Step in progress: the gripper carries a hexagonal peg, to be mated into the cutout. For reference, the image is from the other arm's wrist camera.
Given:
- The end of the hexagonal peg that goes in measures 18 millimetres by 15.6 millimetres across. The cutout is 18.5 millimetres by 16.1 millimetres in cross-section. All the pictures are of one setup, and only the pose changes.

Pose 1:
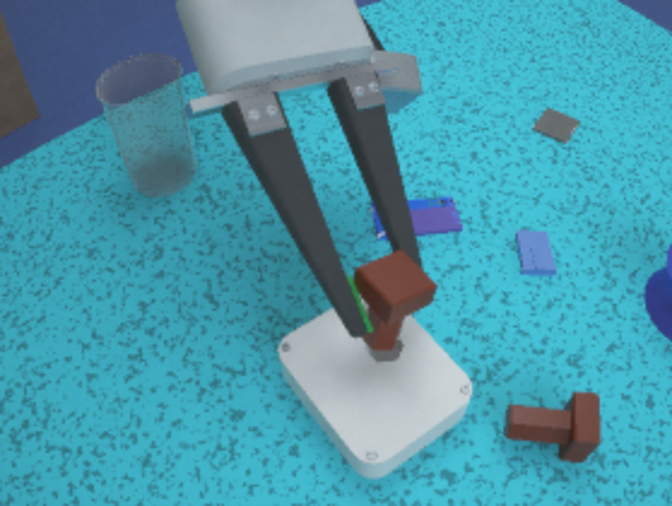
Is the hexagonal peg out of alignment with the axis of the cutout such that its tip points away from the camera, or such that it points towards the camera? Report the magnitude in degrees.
8 degrees towards
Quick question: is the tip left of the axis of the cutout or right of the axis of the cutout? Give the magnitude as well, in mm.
3 mm left
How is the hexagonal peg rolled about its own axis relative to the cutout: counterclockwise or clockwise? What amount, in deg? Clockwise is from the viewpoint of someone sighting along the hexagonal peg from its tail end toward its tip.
0 degrees
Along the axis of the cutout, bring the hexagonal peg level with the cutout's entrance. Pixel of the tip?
(379, 343)

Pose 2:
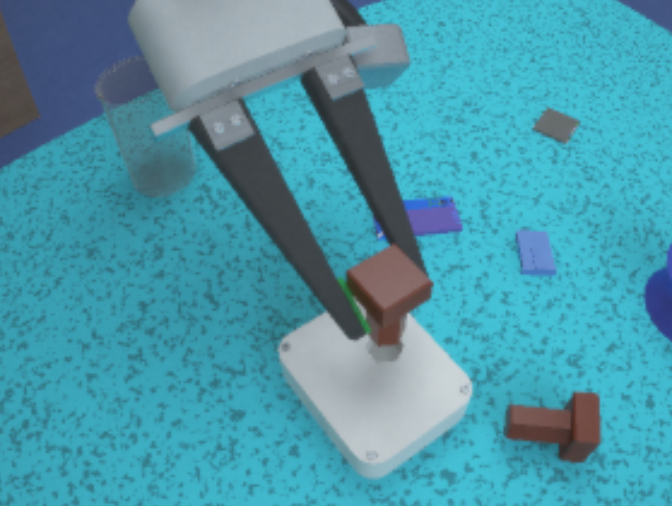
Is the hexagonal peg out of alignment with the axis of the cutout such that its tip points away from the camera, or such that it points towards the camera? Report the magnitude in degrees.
0 degrees
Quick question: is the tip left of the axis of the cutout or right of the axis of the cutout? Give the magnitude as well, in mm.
0 mm
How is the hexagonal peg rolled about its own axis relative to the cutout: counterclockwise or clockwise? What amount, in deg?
0 degrees
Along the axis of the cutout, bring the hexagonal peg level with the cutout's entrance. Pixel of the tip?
(384, 346)

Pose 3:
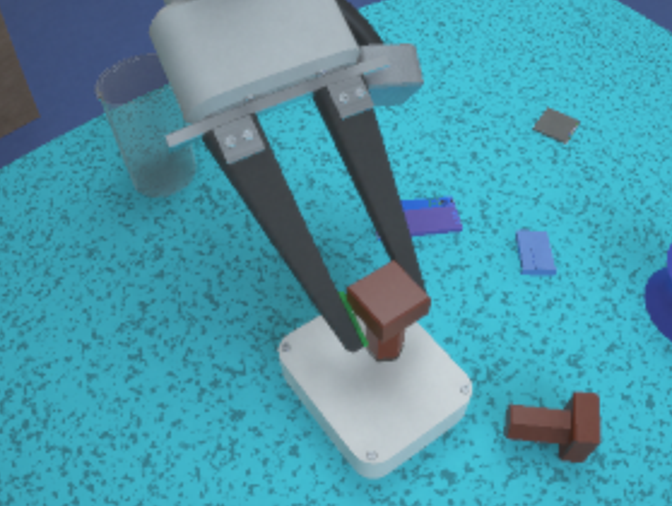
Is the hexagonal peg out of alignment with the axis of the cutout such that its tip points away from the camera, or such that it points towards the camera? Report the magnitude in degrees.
0 degrees
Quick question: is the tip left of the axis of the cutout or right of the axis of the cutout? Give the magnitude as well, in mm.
0 mm
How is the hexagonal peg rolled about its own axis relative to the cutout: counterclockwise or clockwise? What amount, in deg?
0 degrees
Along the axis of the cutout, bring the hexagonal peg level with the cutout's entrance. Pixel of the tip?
(384, 346)

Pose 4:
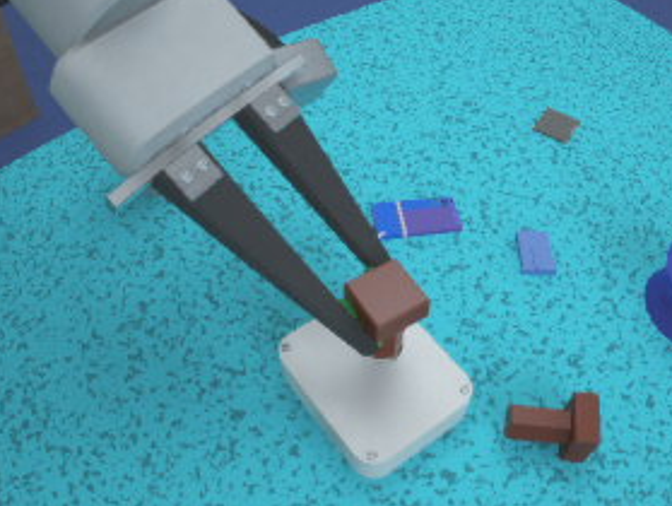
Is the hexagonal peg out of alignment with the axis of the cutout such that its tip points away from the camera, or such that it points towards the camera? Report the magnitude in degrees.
1 degree away
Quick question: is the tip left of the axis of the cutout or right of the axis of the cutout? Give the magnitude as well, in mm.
1 mm left
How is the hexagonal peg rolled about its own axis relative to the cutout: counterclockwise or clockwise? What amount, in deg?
4 degrees clockwise
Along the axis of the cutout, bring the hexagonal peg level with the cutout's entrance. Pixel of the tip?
(382, 355)

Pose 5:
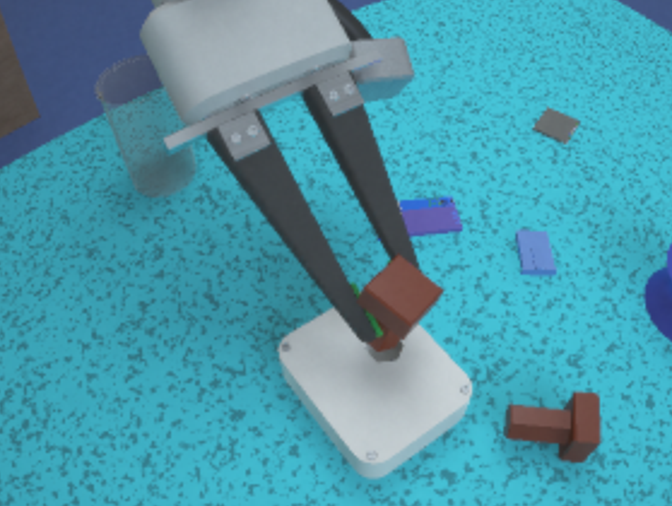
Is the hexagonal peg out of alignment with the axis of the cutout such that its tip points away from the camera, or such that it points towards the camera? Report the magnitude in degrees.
2 degrees away
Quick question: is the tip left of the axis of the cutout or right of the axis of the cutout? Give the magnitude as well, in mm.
3 mm left
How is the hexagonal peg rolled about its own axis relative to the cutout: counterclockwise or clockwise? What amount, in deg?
16 degrees counterclockwise
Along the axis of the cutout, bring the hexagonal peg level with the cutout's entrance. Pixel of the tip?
(379, 341)

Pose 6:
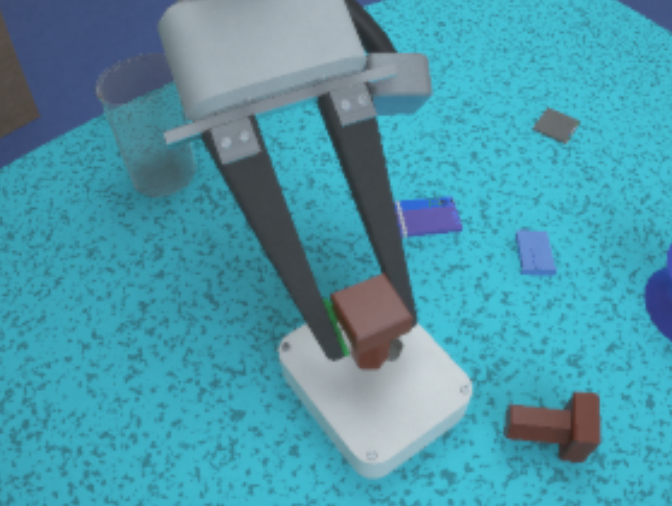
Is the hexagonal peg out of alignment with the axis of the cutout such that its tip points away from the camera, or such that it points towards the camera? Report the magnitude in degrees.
0 degrees
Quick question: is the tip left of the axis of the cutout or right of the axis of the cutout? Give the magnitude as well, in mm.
7 mm left
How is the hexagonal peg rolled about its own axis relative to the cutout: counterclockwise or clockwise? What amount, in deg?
10 degrees clockwise
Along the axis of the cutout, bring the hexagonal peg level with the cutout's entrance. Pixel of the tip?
(369, 356)

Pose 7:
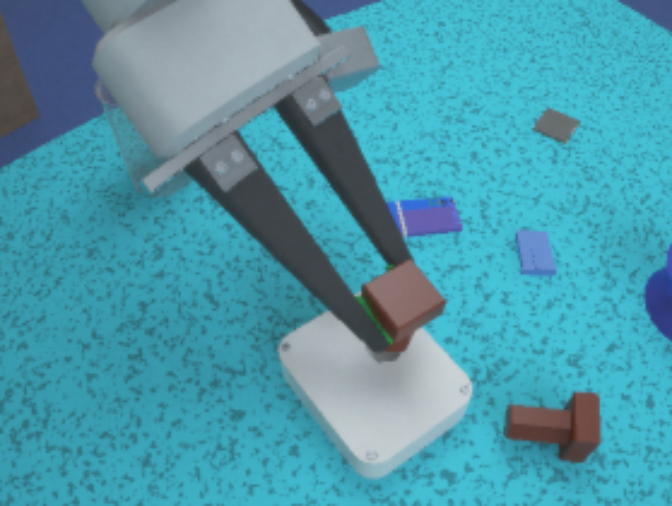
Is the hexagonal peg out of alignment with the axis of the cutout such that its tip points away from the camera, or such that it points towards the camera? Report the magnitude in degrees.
5 degrees away
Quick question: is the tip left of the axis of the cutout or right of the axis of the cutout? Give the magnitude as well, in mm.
4 mm right
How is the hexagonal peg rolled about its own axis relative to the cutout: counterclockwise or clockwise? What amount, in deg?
2 degrees clockwise
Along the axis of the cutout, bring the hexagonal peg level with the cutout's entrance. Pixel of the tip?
(394, 340)

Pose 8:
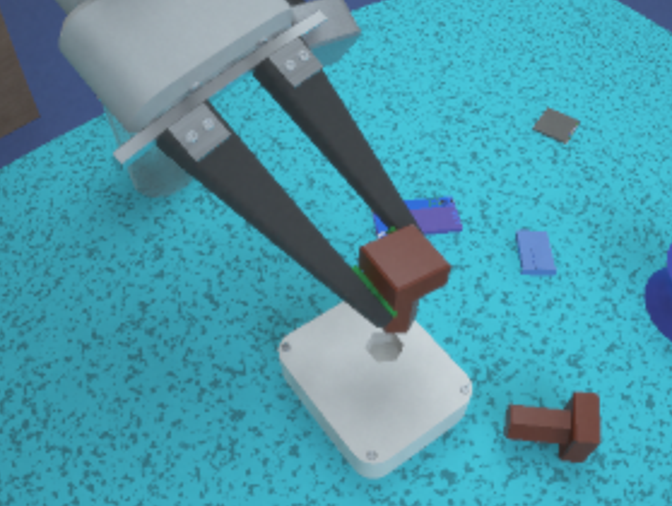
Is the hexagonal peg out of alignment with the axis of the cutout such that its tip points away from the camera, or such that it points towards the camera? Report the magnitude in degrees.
2 degrees towards
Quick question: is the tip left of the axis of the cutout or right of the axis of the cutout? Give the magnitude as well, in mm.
4 mm right
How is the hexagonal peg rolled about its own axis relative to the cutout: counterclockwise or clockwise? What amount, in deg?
4 degrees clockwise
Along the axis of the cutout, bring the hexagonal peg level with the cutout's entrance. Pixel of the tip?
(391, 353)
